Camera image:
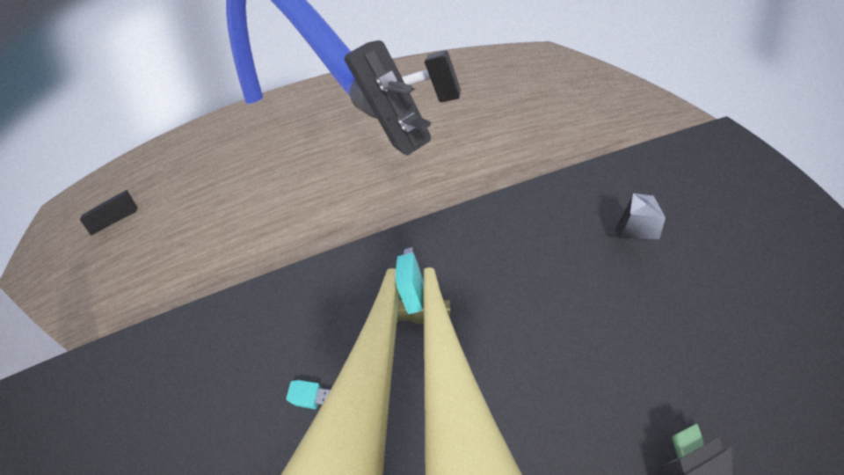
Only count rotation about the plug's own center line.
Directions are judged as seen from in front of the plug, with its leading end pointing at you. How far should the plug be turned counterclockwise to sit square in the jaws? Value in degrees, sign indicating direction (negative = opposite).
15
